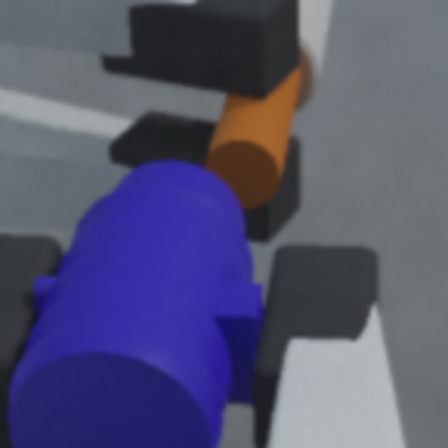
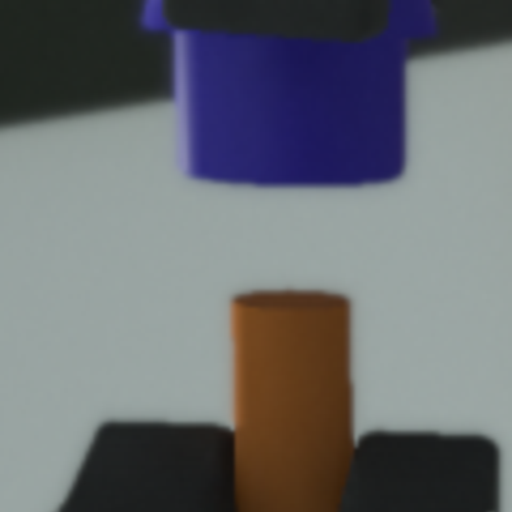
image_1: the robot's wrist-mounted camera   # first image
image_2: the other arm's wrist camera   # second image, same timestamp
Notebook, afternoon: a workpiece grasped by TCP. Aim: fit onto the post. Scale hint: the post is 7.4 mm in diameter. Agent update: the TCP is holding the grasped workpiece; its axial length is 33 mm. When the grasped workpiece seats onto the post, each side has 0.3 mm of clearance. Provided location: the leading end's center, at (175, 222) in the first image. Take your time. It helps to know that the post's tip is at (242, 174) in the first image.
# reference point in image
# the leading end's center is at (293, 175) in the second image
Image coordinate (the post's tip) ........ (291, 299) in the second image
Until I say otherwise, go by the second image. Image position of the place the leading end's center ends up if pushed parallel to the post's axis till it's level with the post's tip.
(295, 315)
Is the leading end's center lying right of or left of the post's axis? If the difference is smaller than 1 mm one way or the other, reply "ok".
ok
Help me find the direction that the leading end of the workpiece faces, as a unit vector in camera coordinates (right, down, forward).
[-0.03, 0.95, 0.32]
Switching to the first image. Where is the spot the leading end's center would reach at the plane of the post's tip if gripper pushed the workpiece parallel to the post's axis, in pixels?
(188, 182)
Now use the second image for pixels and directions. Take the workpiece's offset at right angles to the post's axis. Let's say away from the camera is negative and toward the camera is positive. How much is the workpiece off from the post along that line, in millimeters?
+6 mm
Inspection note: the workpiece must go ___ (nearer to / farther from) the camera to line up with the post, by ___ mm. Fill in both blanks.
Farther from, 6 mm
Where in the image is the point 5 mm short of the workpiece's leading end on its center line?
(291, 85)
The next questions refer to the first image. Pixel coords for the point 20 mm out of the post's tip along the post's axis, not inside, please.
(215, 279)
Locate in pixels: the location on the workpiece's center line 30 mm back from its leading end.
(117, 411)
